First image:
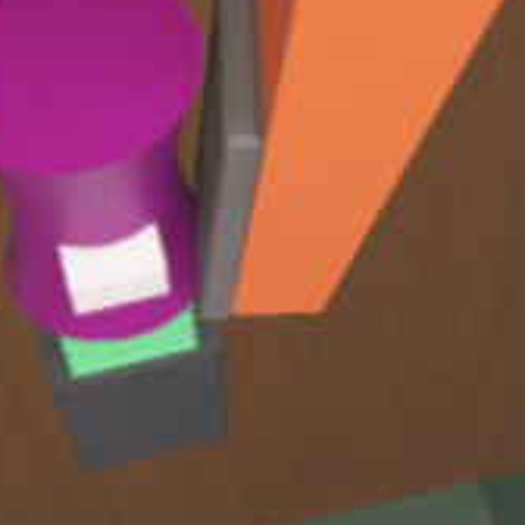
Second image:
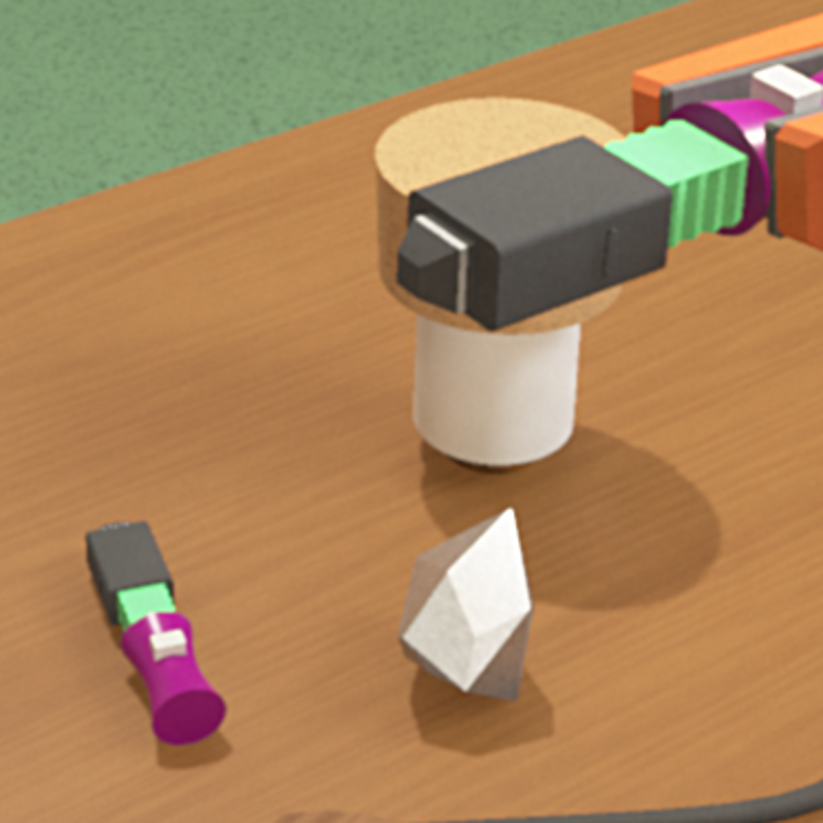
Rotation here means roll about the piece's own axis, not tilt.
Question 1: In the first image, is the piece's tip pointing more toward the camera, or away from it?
away
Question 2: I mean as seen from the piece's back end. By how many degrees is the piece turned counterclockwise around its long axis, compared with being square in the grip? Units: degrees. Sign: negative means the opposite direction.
12
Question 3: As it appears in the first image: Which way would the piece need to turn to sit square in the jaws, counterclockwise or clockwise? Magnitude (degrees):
clockwise, 12°
